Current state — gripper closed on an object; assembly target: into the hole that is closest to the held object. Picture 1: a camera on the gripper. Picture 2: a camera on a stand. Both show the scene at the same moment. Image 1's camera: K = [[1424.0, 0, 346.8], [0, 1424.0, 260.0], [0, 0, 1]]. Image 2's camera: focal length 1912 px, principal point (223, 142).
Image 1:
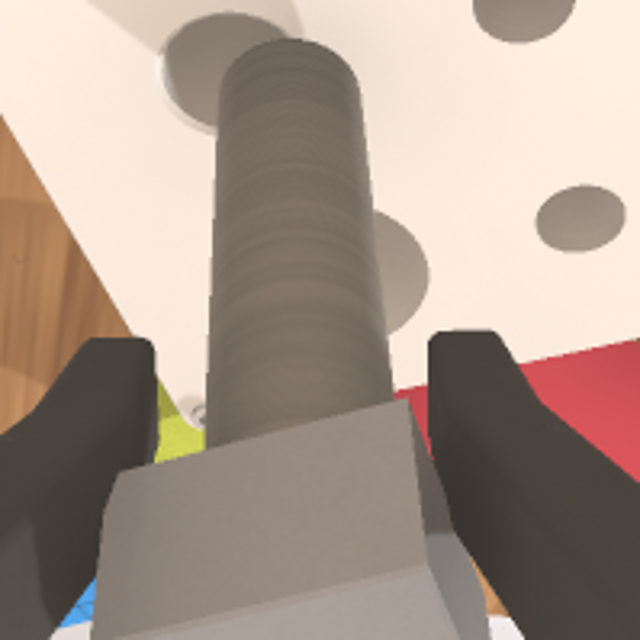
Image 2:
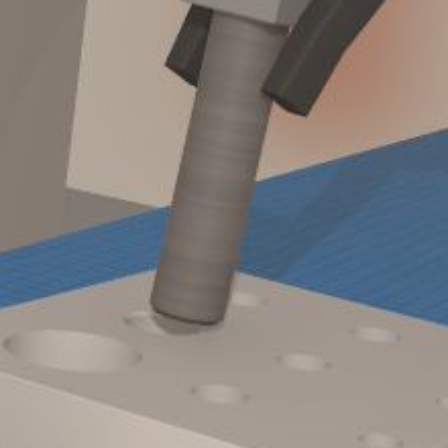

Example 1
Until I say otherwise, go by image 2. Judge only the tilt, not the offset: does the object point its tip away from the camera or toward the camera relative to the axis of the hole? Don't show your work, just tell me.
Toward

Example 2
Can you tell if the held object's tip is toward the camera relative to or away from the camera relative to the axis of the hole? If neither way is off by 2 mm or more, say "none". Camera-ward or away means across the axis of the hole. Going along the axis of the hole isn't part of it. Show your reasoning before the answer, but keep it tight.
Image 2: tip at (185, 316), hole at (163, 322)
Image 1: tip at (289, 95), hole at (232, 77)
Let g be the gap along the axis, d the offset away from image 2's camera, and s the offset to the right in image 2
s ≈ 6.0 mm
In image 2 it looks 2.8 mm out along the axis: 0.97 g + 0.26 d = 2.8
In image 1 it looks 9.1 mm across the axis (right is positive): -0.8 d + 0.6 s = 9.1
Solving: g = 4.7 mm, d = -6.9 mm
Answer: Toward

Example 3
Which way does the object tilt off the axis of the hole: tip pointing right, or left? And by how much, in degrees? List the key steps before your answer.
Tip at (185, 316)
50 mm back along its center line: (222, 150)
If it were straight, that would be at (206, 148)
The difference has a component of 16.0 px right
At about 3.46 px/mm, that's 16.0 / 3.46 = 4.6 mm
Its back end leans asin(4.6 / 50) = 5° that way, so its tip points left
Answer: 5° left

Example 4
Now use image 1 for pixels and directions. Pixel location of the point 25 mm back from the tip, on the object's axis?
(292, 186)

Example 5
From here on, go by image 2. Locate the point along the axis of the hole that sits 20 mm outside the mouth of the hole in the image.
(171, 257)

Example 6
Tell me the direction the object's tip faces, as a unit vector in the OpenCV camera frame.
[-0.22, 0.97, 0.11]

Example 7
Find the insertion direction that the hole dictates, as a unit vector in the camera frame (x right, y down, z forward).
[-0.13, 0.98, 0.16]

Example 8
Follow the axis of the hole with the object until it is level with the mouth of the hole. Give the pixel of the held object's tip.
(183, 331)

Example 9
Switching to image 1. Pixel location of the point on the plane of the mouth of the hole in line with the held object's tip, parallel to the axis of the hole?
(289, 78)
